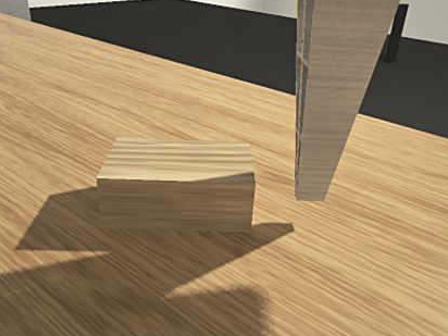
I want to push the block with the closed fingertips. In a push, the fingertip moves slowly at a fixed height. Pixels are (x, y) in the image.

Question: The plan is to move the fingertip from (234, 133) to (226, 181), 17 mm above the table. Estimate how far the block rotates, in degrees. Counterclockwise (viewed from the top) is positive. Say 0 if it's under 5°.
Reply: -35
